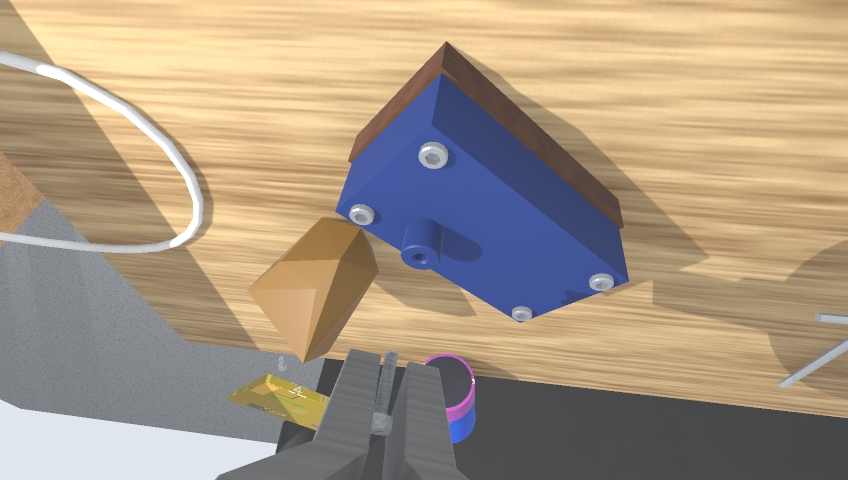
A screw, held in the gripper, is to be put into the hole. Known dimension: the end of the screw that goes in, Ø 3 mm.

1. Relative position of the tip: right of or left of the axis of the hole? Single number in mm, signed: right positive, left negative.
-2.7
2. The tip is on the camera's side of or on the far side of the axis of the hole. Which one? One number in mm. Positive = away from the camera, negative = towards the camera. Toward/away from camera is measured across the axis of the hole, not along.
-1.1
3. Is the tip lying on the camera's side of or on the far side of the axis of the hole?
Camera's side
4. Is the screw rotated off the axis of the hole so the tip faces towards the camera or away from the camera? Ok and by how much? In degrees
3 deg towards
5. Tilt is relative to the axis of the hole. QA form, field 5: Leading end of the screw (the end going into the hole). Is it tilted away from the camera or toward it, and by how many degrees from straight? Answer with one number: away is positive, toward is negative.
-3°
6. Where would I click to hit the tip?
(391, 353)
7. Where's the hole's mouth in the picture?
(420, 258)
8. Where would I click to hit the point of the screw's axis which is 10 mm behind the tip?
(383, 398)
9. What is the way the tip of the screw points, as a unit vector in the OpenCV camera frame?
[0.14, -0.80, 0.58]
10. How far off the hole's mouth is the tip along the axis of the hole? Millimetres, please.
27.6 mm
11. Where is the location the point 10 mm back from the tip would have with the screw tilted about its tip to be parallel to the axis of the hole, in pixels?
(383, 397)
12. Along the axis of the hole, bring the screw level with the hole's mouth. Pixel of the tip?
(410, 254)
